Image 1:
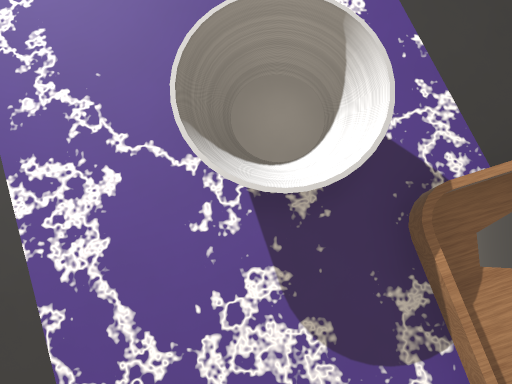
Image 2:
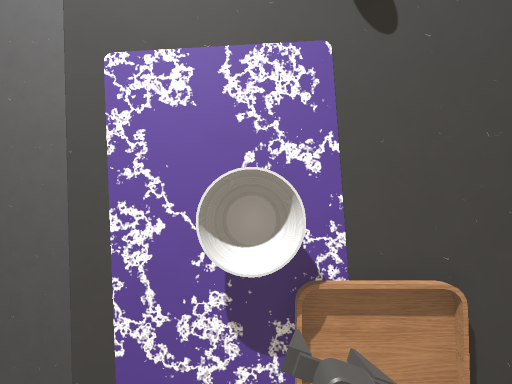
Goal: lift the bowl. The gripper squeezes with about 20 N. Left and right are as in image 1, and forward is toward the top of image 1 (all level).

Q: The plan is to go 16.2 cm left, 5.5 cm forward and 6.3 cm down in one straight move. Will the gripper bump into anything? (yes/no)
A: yes
